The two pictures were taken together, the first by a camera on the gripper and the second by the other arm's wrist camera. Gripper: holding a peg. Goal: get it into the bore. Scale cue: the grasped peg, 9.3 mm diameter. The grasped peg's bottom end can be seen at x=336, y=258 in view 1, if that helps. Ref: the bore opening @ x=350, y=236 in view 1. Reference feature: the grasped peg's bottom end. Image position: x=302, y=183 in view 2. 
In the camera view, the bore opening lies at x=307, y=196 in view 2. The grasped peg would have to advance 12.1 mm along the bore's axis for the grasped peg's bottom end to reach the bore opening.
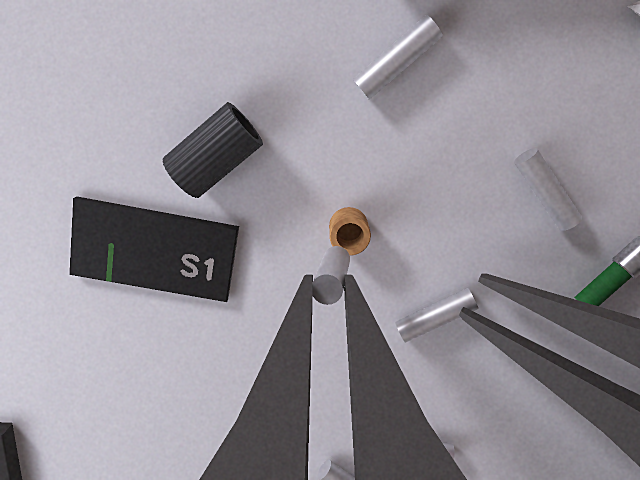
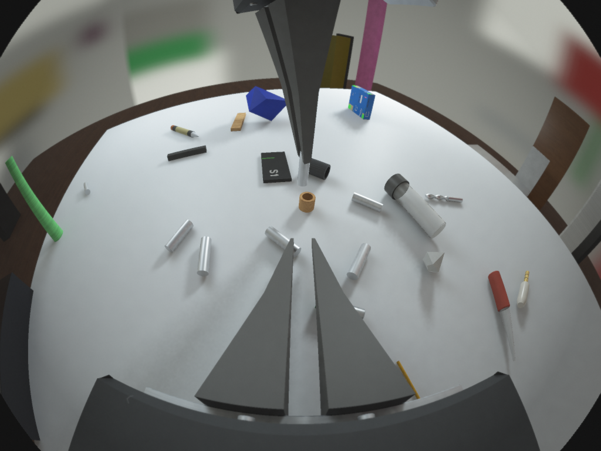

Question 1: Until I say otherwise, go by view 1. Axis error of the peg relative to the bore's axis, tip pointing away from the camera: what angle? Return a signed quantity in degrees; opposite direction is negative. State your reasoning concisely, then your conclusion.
Tip at x=336, y=258
30 mm back along its center line: x=327, y=287
If it were straight, that would be at x=339, y=293
The difference has a component of 7.2 px closer to the camera
At about 3.14 px/mm, that's 7.2 / 3.14 = 2.3 mm
Its rear end leans asin(2.3 / 30) = 4° that way, so its tip points farther from the camera
Answer: 4
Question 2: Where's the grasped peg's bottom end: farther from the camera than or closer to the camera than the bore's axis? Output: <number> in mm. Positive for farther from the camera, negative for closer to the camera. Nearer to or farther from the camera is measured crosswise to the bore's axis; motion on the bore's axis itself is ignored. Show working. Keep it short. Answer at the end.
View 1: tip at x=336, y=258, bore at x=350, y=236
View 2: tip at x=302, y=183, bore at x=307, y=196
Let g be the gap along the axis, d the offset away from view 1's camera, and s the offset to the right in view 1
s ≈ -5.7 mm
In view 1 it looks 7.0 mm out along the axis: 0.3 g + 0.95 d + 0.04 s = 7.0
In view 2 it looks 10.9 mm out along the axis: 0.76 g - 0.37 d - 0.54 s = 10.9
Solving: g = 12.1 mm, d = 3.8 mm
Answer: 3.8
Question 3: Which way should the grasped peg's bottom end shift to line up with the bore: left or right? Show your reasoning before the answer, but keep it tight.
Tip at x=336, y=258, bore at x=350, y=236
Gap along the axis ≈ 12.1 mm
Pushed straight in, it lands at x=336, y=247
Its miss has a component of 15.5 px left
Scale that way ≈ 2.72 px/mm
Offset = 15.5 / 2.72 = 5.7 mm
Answer: right
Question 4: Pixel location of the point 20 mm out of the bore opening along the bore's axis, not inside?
x=353, y=254
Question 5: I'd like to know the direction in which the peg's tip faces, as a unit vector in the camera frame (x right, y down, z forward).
[0.11, -0.25, 0.96]
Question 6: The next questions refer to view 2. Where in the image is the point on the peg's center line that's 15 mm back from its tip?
x=303, y=169
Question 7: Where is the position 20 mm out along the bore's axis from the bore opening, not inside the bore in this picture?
x=309, y=179
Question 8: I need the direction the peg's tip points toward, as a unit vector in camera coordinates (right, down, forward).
[-0.09, 0.75, 0.65]
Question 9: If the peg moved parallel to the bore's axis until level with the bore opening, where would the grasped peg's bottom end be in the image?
x=301, y=194
